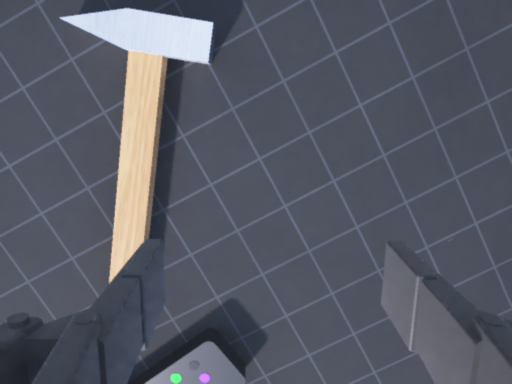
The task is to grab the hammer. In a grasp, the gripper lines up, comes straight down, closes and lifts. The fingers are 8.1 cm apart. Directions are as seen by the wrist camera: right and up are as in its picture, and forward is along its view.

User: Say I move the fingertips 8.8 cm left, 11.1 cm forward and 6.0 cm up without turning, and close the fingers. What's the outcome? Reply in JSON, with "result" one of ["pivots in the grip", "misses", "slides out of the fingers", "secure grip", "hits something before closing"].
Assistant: {"result": "secure grip"}

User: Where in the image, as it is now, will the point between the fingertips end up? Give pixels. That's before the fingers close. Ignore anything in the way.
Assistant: (126, 144)

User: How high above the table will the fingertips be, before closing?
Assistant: 0.8 cm

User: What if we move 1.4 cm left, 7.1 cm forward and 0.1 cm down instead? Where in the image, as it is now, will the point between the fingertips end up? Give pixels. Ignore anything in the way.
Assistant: (242, 249)

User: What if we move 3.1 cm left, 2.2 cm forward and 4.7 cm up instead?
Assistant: (197, 150)

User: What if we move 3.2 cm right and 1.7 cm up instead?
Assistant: (361, 225)

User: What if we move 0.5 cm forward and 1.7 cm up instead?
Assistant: (273, 225)
